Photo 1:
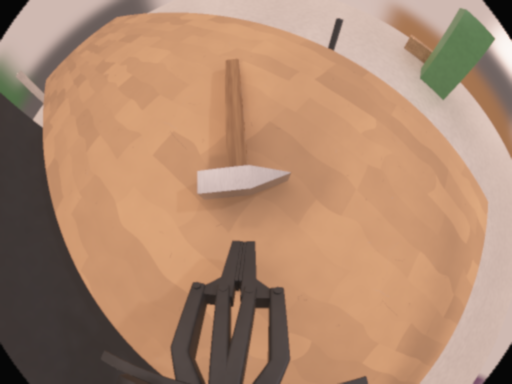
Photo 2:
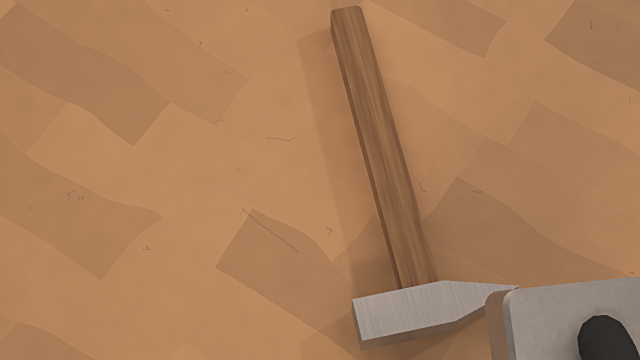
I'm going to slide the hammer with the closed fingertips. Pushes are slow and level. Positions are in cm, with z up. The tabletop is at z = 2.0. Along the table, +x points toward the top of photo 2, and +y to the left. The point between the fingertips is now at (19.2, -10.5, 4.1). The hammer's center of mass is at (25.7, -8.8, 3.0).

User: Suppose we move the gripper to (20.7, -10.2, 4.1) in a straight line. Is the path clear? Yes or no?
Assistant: Yes
